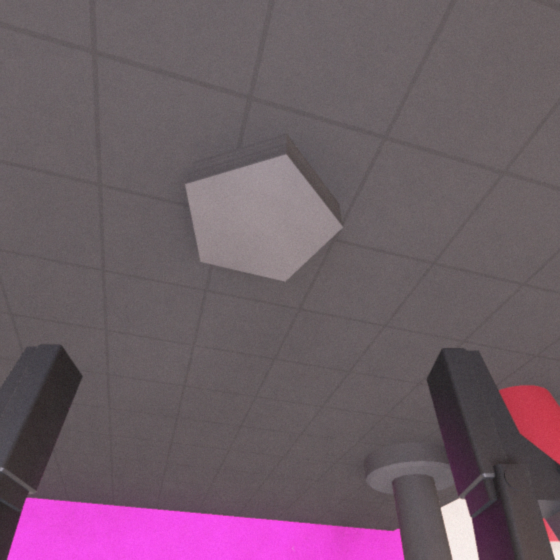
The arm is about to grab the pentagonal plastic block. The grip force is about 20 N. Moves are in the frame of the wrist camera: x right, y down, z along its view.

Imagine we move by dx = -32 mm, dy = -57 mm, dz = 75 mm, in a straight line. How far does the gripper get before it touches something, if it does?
About 82 mm

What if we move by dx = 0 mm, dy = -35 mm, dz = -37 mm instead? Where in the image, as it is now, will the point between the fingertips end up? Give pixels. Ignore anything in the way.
(239, 217)

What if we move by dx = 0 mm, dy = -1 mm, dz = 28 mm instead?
(257, 342)

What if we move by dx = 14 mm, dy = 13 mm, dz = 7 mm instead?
(299, 402)

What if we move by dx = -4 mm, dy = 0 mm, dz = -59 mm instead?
(195, 452)

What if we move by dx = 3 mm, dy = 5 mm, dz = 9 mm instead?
(263, 371)

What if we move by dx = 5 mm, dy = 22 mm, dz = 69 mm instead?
(274, 379)

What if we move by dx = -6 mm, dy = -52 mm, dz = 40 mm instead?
(244, 203)

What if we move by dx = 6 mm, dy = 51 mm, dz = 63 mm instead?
(276, 448)
